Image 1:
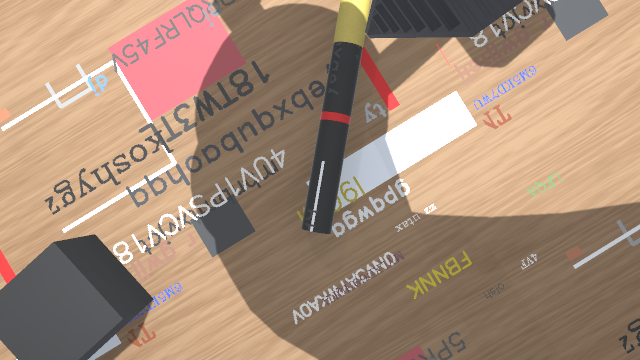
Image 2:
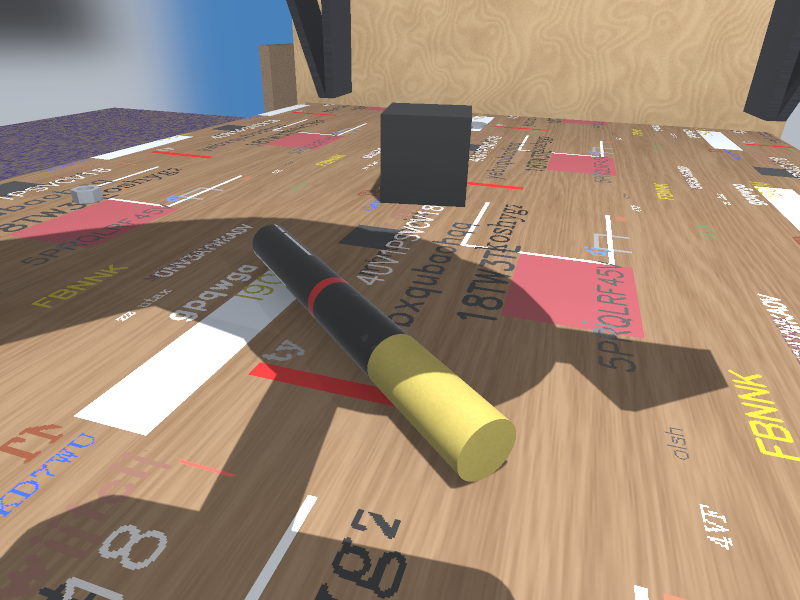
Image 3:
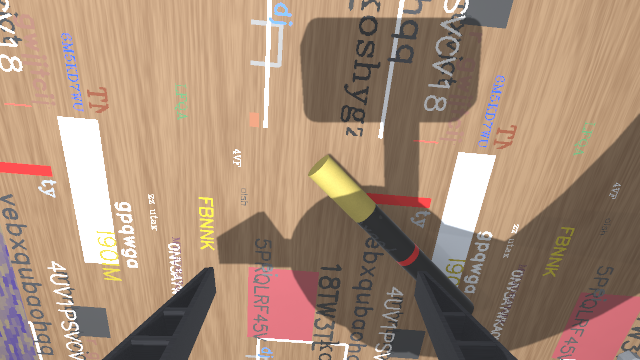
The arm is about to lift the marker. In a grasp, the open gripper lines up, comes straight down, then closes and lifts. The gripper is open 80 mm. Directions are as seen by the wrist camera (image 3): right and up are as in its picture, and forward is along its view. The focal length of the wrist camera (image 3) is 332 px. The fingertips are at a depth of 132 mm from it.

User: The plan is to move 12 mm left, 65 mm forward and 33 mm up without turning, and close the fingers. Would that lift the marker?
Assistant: No

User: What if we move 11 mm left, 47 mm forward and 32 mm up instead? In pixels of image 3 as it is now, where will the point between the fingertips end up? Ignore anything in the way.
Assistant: (295, 195)

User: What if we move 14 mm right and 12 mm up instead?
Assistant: (351, 252)

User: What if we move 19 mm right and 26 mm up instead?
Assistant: (362, 216)

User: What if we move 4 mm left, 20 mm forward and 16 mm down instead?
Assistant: (307, 303)

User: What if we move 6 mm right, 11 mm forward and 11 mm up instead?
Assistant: (329, 248)

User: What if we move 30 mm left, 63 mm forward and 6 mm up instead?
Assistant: (266, 239)

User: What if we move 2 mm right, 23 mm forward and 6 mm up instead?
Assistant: (320, 254)

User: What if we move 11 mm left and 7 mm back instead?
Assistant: (285, 287)
